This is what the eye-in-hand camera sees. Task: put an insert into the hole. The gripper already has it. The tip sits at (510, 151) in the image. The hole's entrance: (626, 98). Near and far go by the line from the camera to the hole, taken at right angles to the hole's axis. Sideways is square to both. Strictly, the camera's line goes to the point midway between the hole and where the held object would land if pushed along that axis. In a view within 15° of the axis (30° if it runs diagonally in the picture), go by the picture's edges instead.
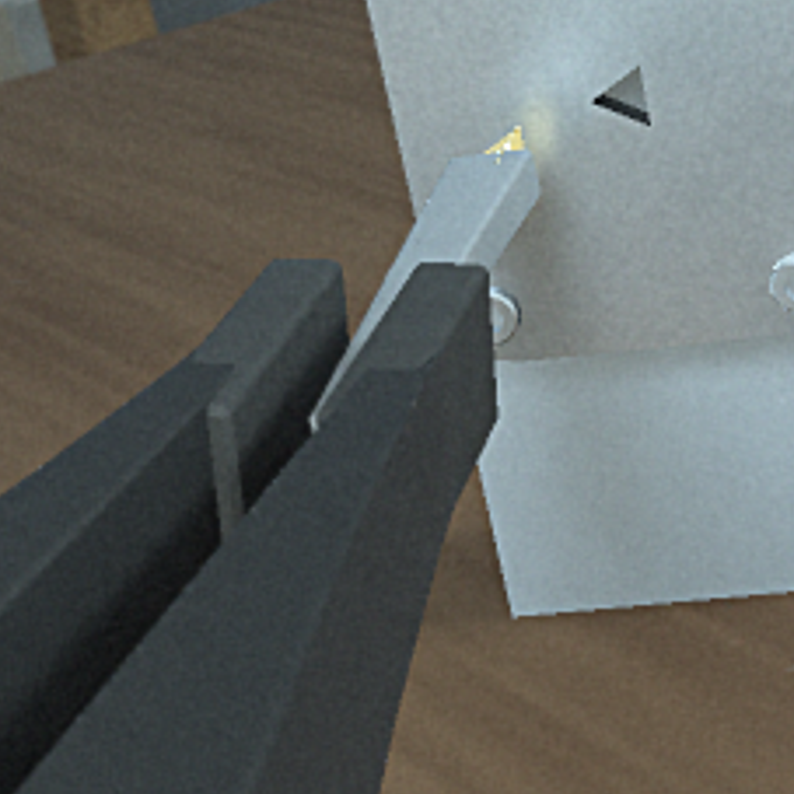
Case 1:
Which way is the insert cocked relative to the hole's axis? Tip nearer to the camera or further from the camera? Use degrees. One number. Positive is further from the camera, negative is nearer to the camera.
-1
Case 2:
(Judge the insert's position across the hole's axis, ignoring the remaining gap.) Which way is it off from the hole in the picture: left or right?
Left
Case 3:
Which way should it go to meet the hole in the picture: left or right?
Right
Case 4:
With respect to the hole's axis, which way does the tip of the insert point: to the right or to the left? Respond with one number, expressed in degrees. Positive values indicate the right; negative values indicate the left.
-1
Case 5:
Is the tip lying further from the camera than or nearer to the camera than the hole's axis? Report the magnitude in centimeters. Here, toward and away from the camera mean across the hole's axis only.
1.0 cm further
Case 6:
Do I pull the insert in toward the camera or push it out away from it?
Pull it in toward the camera, 10 mm.
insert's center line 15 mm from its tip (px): (474, 212)
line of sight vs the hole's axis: 20 deg
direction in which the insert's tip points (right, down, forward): [0.05, -0.38, 0.92]
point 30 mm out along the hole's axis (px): (565, 211)
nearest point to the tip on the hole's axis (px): (623, 104)
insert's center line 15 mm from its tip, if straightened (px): (473, 207)
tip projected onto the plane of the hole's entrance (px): (514, 145)
